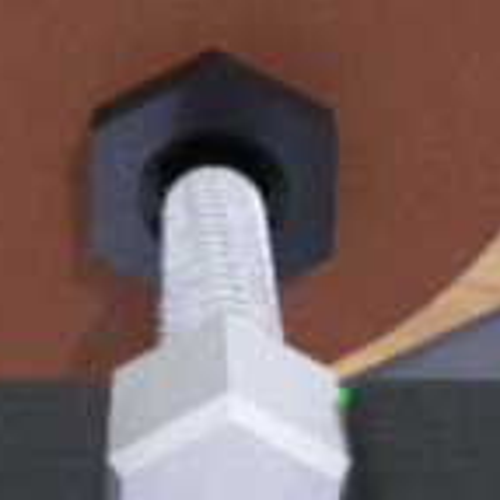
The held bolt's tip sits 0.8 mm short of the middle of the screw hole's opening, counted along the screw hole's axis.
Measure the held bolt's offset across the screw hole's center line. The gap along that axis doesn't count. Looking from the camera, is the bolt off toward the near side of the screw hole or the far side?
Far side
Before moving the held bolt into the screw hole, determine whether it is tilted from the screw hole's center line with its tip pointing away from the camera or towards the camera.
away
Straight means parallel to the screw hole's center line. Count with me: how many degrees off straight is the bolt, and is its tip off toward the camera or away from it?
9.9 degrees, away from the camera.
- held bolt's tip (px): [213, 215]
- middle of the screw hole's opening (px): [213, 196]
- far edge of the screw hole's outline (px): [215, 247]
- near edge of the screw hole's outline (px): [211, 144]
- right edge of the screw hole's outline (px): [272, 194]
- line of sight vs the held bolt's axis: 27.6°
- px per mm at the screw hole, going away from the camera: 11.3
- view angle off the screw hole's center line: 36.8°
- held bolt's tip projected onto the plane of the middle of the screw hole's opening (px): [213, 208]
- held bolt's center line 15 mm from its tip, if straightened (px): [219, 369]
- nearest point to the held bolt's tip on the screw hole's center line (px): [213, 202]
